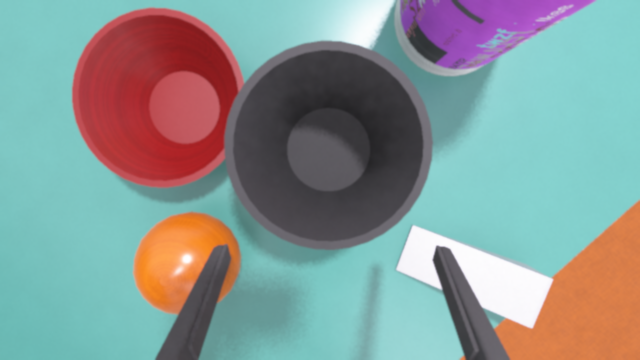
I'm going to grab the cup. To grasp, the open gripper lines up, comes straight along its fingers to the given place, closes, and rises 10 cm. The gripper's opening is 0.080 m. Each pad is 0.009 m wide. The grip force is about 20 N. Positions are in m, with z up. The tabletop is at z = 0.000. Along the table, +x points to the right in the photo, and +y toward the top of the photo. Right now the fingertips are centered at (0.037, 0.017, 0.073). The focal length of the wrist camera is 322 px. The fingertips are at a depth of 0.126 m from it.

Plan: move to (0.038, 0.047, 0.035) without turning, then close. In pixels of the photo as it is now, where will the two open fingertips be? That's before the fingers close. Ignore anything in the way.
(254, 169) and (412, 168)

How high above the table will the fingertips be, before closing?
0.035 m

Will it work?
Yes.
